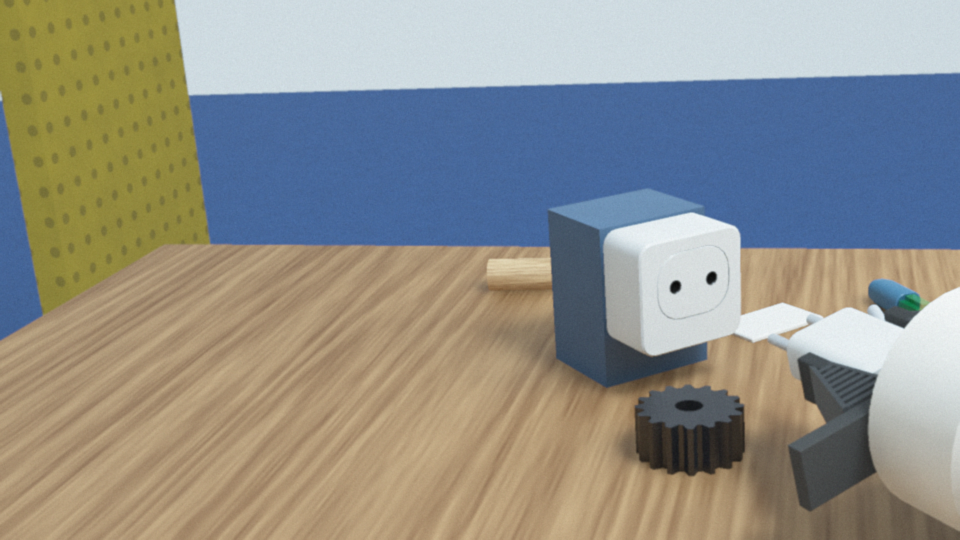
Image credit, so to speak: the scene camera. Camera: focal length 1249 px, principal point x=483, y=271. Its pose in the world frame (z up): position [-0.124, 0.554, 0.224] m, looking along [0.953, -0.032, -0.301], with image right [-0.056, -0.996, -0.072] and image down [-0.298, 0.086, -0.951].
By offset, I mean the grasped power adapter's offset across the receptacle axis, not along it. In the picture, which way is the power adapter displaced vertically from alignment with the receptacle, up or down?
Down

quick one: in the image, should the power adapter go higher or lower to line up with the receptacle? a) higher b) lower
a

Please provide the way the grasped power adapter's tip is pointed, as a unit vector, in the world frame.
[0.93, 0.37, 0.00]

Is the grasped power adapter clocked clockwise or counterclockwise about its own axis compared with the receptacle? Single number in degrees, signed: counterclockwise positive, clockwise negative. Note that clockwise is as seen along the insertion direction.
12

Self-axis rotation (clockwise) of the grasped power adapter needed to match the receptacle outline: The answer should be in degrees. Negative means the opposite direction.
12

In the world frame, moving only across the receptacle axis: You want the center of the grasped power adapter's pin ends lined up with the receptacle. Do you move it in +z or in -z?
+z

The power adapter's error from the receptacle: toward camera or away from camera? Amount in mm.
Away from camera, 5.9 mm.

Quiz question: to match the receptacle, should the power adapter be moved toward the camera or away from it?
Toward it

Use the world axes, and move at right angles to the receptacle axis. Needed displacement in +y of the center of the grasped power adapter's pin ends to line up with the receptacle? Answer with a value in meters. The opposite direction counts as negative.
0.0037

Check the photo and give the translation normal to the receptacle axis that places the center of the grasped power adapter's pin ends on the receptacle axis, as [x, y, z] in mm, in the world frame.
[-1.6, 3.7, 4.9]

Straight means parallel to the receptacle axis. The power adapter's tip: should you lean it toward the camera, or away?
toward

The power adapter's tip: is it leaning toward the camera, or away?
away

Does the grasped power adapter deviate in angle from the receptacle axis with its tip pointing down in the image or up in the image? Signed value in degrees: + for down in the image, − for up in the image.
-1

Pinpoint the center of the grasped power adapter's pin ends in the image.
x=790, y=328

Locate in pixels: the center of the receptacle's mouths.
x=693, y=282

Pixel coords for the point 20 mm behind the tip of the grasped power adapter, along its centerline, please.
x=823, y=343

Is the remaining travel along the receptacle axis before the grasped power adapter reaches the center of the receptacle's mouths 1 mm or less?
No

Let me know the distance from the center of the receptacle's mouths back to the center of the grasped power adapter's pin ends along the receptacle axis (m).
0.0577

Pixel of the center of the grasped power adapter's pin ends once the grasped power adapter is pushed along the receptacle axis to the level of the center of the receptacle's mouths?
x=701, y=291

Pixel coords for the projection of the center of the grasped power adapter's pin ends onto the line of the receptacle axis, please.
x=782, y=318

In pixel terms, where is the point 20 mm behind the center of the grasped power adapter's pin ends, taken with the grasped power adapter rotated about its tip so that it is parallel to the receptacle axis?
x=825, y=342

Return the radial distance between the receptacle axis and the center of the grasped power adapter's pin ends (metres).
0.0064
